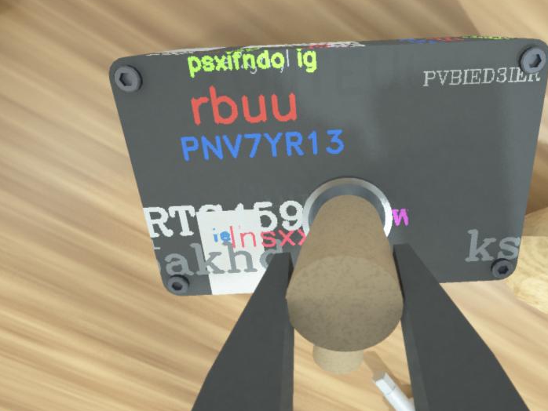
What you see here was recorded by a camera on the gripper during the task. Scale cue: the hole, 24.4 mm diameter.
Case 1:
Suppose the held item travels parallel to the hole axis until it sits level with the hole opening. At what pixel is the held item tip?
(346, 216)
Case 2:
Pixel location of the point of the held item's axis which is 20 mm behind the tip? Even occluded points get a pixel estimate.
(346, 260)
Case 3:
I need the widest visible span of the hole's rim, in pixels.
78
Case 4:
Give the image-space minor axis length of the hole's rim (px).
70
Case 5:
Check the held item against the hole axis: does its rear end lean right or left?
Left
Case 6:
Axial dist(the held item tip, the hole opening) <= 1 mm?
No
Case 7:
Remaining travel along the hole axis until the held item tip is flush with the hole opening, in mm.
6 mm
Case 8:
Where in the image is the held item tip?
(347, 225)
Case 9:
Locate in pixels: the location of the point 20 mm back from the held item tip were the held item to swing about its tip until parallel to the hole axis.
(351, 259)
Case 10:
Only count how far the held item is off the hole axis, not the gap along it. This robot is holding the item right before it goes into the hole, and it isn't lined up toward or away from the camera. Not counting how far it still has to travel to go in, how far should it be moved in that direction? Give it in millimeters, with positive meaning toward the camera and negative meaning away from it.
-1 mm
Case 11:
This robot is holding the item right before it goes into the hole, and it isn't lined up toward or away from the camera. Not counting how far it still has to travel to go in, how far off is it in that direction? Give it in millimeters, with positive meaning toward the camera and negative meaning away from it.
+1 mm
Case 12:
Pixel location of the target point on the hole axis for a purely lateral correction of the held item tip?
(348, 229)
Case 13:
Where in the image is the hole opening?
(347, 220)
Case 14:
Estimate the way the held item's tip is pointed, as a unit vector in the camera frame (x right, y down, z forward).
[0.04, -0.42, 0.91]
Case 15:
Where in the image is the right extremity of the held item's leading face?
(380, 222)
